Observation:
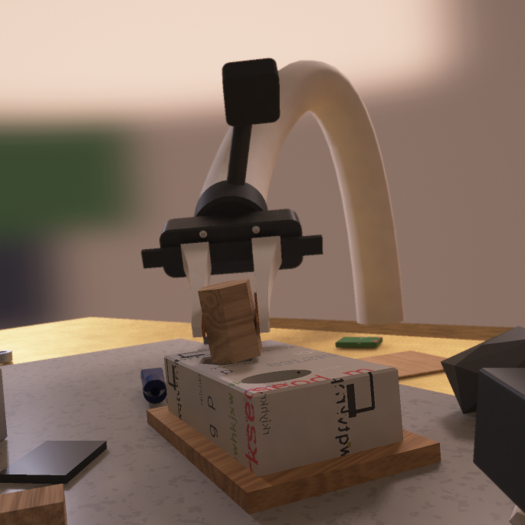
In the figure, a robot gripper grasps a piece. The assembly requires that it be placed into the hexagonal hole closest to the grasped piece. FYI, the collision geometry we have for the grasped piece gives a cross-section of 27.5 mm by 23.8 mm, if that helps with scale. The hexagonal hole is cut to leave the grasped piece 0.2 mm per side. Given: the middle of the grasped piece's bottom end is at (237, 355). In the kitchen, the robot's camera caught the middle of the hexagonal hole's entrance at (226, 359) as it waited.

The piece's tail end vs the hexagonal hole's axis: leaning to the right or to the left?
left

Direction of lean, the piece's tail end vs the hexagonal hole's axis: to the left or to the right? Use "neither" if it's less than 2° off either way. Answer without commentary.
left

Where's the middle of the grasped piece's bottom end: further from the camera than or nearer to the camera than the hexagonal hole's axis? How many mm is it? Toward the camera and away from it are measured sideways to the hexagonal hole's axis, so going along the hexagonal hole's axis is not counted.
Hard to tell from this view: somewhere between 7.0 mm nearer and 5.0 mm further. I'd look again from closer, or from another side.

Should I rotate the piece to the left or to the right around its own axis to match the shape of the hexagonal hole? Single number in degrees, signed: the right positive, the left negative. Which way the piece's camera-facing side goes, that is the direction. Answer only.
3

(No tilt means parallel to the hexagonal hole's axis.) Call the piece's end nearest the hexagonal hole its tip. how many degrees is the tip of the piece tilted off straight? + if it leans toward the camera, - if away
-3°

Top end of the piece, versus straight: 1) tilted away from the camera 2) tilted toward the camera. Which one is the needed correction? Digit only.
1
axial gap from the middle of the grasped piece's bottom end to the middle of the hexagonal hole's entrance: 2.1 mm
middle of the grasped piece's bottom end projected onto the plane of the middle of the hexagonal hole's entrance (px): (238, 359)
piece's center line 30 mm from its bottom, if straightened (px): (233, 295)
